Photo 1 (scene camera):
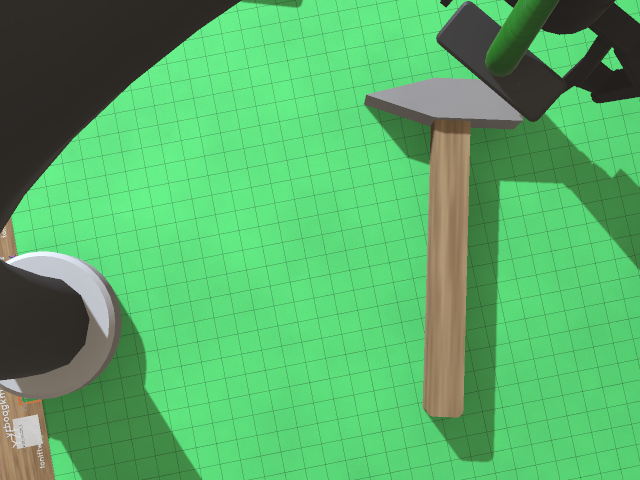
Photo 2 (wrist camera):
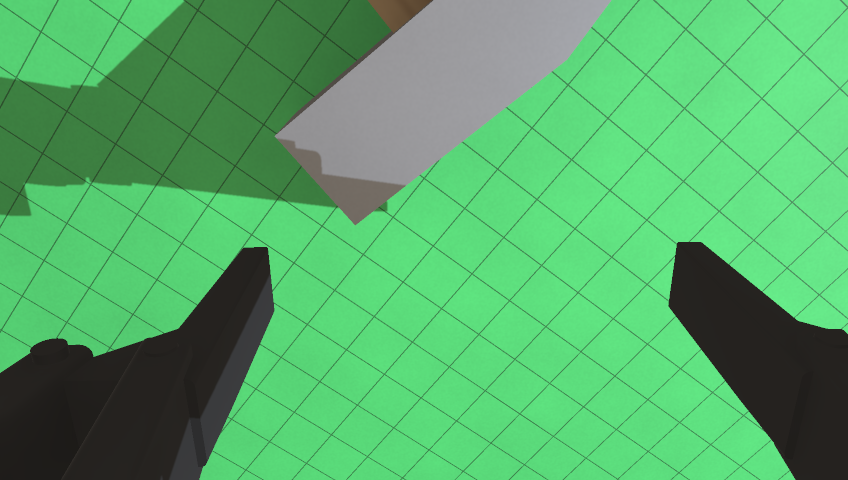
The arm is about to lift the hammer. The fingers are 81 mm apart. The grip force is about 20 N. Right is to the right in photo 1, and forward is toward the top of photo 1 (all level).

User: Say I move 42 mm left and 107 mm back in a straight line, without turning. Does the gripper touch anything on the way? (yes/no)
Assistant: no
